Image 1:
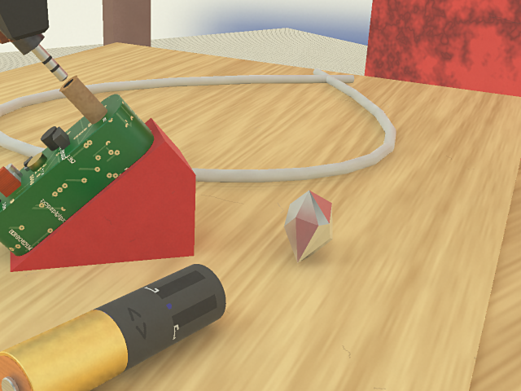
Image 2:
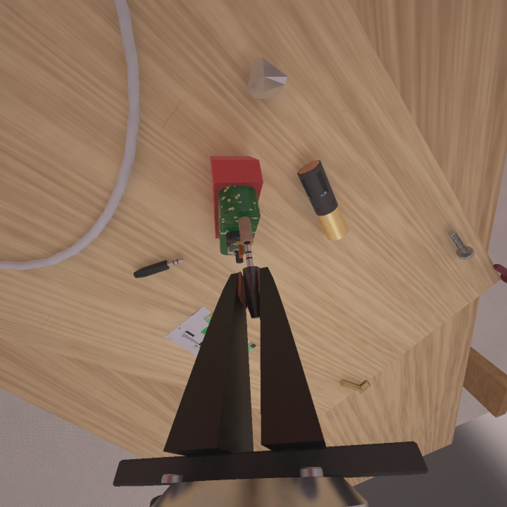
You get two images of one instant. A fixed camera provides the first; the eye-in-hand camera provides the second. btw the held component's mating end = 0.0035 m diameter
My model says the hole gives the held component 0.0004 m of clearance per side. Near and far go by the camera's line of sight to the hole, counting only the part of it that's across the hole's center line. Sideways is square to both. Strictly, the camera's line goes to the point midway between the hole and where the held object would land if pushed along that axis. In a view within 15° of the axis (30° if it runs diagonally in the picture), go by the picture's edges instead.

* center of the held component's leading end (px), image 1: [64, 78]
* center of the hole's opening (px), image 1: [68, 83]
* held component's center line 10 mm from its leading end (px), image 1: [43, 55]
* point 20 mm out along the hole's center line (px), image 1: [23, 35]
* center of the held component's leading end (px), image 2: [247, 245]
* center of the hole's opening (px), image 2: [247, 242]
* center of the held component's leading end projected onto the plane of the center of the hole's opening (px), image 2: [247, 242]
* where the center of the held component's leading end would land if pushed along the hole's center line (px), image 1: [68, 83]
